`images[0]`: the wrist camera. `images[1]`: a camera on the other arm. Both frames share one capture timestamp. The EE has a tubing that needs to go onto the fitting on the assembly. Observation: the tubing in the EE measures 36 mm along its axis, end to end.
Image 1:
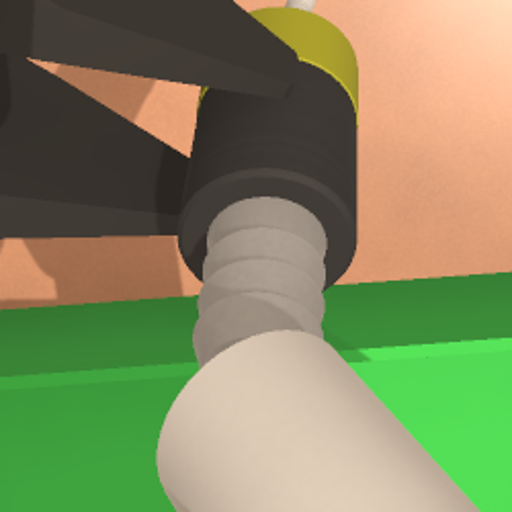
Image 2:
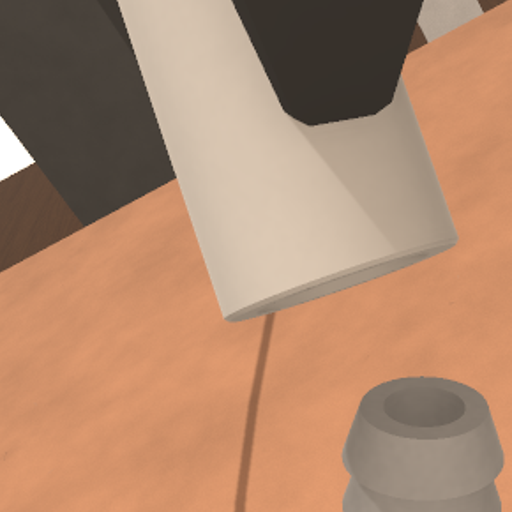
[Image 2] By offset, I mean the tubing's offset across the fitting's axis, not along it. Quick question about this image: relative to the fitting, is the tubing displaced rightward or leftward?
It's displaced leftward.
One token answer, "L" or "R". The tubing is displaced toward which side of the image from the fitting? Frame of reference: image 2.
L
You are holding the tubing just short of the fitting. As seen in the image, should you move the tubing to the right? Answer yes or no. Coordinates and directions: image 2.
Yes
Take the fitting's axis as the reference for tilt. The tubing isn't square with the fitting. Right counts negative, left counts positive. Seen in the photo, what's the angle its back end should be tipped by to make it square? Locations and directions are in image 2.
-20°
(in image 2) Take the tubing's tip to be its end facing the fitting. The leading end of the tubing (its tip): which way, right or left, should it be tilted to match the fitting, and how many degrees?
Left, 20°
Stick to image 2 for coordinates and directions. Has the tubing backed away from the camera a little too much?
No
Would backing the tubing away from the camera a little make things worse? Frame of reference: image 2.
No
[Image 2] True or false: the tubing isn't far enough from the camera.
True
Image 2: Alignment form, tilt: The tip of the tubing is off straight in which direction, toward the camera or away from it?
The tip is off straight by 25° toward the camera.
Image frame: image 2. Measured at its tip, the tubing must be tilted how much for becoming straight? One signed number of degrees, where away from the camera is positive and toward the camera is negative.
+25°
